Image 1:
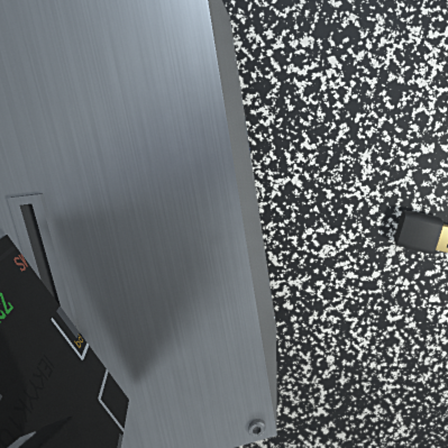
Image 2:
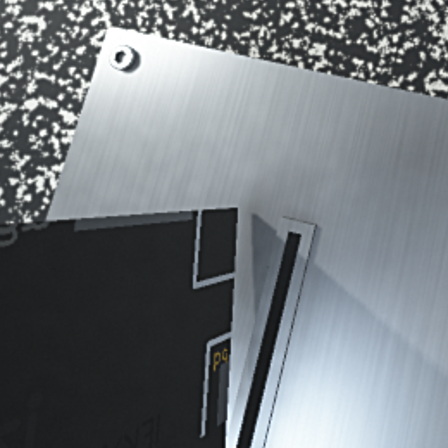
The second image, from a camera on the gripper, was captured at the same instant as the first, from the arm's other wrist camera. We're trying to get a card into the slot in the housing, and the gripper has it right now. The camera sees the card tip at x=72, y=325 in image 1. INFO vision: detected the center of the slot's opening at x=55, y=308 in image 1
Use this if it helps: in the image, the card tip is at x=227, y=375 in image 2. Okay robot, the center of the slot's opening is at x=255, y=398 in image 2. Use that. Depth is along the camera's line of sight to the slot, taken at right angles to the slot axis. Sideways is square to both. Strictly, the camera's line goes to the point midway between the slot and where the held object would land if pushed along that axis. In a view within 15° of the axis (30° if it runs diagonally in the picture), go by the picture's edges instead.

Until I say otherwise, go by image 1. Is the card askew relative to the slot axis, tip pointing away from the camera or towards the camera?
Away
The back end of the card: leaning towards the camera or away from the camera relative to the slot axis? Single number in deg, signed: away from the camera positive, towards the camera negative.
-11
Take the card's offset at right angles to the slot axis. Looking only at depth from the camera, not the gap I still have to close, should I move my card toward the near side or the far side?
Toward the far side.
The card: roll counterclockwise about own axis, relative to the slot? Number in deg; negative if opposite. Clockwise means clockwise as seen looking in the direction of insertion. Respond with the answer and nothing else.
15
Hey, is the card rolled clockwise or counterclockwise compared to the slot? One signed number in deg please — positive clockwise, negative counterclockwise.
-15
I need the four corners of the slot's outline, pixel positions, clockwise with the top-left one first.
x=19, y=205, x=31, y=203, x=86, y=399, x=76, y=401
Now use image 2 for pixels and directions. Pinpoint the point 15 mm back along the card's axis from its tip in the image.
x=165, y=410
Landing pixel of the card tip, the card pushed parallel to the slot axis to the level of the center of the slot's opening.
x=235, y=367
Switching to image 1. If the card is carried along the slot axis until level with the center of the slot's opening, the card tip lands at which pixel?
x=80, y=317
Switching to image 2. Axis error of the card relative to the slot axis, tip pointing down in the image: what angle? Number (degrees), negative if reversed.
4
